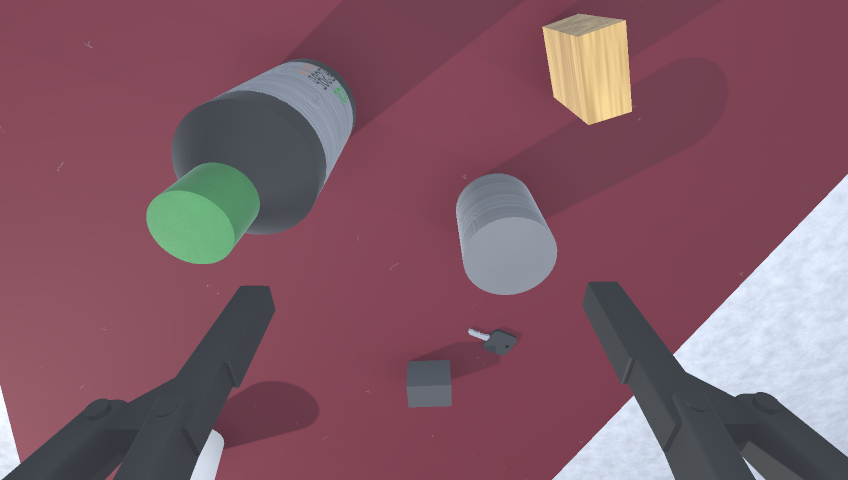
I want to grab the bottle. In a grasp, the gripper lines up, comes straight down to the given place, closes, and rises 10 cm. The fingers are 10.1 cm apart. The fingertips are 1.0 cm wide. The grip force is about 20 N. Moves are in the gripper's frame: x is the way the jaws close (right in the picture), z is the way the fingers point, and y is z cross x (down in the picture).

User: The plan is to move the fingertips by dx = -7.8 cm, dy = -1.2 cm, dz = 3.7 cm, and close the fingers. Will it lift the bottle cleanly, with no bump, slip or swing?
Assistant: Yes.

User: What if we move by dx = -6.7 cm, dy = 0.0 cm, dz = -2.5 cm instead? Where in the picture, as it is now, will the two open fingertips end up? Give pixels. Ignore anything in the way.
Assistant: (2, 357) and (369, 353)

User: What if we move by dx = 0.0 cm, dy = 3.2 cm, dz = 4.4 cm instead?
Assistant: (317, 291) and (538, 289)

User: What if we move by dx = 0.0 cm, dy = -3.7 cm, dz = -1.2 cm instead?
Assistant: (228, 214) and (627, 208)

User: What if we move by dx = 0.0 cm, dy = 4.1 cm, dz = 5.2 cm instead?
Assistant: (324, 295) and (532, 292)
